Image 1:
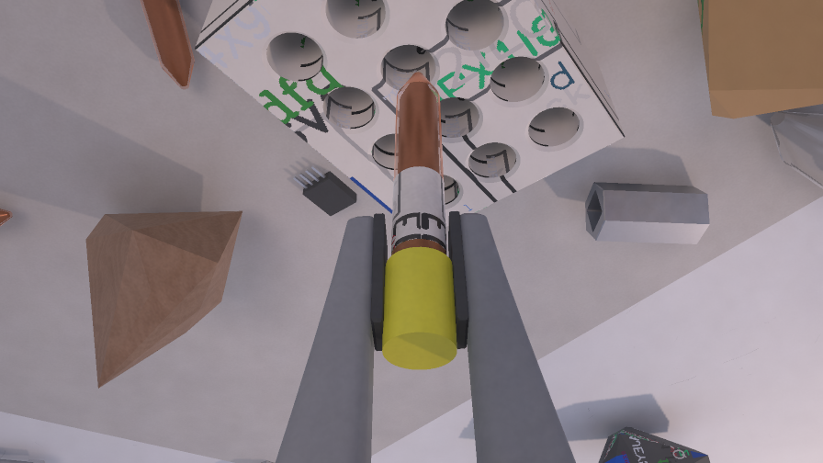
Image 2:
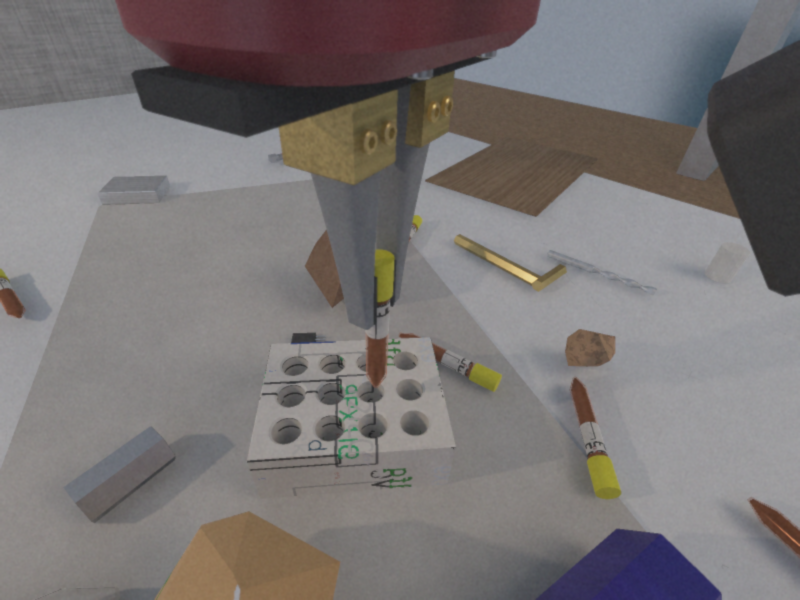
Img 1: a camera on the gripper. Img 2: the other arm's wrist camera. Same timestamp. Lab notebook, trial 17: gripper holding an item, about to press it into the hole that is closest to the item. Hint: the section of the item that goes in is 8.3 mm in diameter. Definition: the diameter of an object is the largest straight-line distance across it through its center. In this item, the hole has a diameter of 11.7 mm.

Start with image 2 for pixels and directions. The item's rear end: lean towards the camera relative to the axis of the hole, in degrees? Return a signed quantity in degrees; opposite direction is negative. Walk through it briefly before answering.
Tip at (376, 386)
50 mm back along its center line: (378, 287)
If it were straight, that would be at (376, 288)
The difference has a component of 1.5 px further from the camera
At about 1.81 px/mm, that's 1.5 / 1.81 = 0.8 mm
Its rear end leans asin(0.8 / 50) = 1° that way, so its tip points nearer to the camera
Answer: -1

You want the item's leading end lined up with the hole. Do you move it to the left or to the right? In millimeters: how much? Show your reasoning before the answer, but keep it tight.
Tip at (376, 386), hole at (370, 390)
Gap along the axis ≈ 7.3 mm
Pushed straight in, it lands at (376, 397)
Its miss has a component of 5.1 px to the right
Scale that way ≈ 2.36 px/mm
Offset = 5.1 / 2.36 = 2.2 mm
Answer: 2.2 mm left

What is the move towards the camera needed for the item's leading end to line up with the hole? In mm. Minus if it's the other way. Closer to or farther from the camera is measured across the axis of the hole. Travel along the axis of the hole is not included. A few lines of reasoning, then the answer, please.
Image 2: tip at (376, 386), hole at (370, 390)
Image 1: tip at (418, 76), hole at (408, 71)
Let g be the gap along the axis, d the offset away from image 2's camera, and s the offset to the right in image 2
s ≈ 2.1 mm
In image 2 it looks 1.6 mm out along the axis: 0.62 g + 0.78 d - 0.01 s = 1.6
In image 1 it looks 1.9 mm across the axis (right is positive): -0.83 d - 0.56 s = 1.9
Solving: g = 7.3 mm, d = -3.7 mm
Answer: -3.7

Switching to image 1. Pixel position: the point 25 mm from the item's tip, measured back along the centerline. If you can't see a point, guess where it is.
(418, 162)

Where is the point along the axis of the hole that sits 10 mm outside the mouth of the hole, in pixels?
(408, 100)

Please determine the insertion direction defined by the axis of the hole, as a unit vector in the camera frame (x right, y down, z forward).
[-0.02, -0.76, 0.65]

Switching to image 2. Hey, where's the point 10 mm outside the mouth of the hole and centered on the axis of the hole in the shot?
(370, 374)

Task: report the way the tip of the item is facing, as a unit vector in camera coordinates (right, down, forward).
[-0.05, 0.79, 0.61]

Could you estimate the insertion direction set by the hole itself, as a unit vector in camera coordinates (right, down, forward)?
[-0.04, 0.78, 0.62]

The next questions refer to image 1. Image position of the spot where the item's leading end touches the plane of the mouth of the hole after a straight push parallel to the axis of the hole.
(417, 55)

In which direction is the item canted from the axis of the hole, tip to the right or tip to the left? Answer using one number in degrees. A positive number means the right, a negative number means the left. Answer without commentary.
1

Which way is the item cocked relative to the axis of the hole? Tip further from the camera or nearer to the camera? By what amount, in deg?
0°
